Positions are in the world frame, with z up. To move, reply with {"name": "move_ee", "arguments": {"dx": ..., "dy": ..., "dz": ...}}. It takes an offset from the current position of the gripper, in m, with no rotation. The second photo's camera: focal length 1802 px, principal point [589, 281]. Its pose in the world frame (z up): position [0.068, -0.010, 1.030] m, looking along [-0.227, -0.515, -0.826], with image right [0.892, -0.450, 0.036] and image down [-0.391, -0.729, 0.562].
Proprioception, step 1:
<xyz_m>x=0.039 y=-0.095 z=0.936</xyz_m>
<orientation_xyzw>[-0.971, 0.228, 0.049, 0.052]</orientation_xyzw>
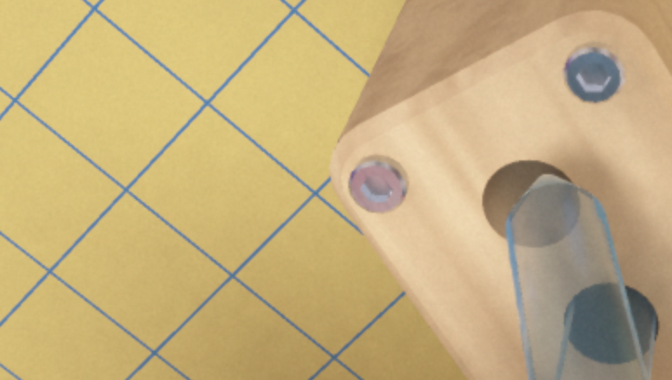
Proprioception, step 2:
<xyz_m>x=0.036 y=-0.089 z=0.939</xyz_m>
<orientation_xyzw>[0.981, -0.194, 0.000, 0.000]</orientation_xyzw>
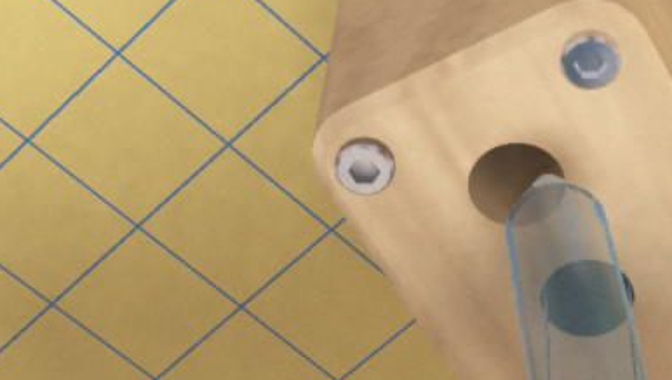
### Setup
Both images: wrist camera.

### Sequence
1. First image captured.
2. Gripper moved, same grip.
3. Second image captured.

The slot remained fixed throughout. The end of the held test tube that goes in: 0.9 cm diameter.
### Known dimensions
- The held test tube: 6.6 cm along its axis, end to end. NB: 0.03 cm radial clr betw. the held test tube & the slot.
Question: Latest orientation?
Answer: [0.981, -0.194, 0.000, 0.000]
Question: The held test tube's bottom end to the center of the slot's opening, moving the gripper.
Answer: {"name": "move_ee", "arguments": {"dx": -0.005, "dy": -0.004, "dz": -0.010}}
